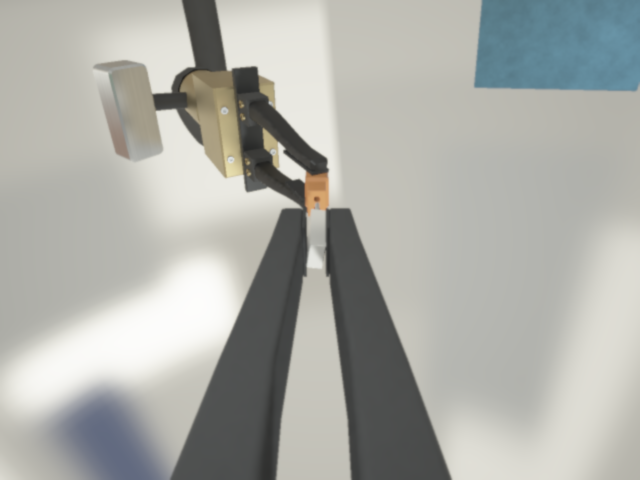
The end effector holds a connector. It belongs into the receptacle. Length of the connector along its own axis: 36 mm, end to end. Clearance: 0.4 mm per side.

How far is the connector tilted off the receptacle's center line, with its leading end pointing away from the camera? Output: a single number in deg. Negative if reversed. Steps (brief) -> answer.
If it were straight, the connector would be seen about 28° from end-on
It's seen about 30° from end-on
Its tail end leans 30 - 28 = 2° further from the camera, so its leading end points nearer to the camera
Answer: -2
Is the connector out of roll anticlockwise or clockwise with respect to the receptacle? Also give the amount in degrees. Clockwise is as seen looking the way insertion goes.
Clockwise, 9 degrees
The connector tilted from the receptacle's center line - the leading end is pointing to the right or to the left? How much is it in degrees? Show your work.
Leading end at (316, 209)
30 mm back along its center line: (316, 247)
If it were straight, that would be at (316, 244)
The difference has a component of 0.1 px to the right
At about 2.54 px/mm, that's 0.1 / 2.54 = 0.0 mm
Its tail end leans asin(0.0 / 30) = 0° that way
Answer: 0 degrees
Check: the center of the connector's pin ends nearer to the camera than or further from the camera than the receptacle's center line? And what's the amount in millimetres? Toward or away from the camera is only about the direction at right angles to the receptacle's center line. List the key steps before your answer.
Leading end at (316, 209), receptacle at (316, 204)
Gap along the axis ≈ 7.6 mm
Pushed straight in, it lands at (316, 201)
Its miss has a component of 2.5 px nearer to the camera
Scale that way ≈ 1.9 px/mm
Offset = 2.5 / 1.9 = 1.3 mm
Answer: Nearer, 1.3 mm
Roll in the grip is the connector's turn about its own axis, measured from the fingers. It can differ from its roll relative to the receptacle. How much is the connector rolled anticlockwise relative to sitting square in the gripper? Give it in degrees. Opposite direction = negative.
-9
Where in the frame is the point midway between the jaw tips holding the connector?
(316, 232)
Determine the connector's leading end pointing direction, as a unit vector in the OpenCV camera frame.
[0.00, -0.56, 0.83]
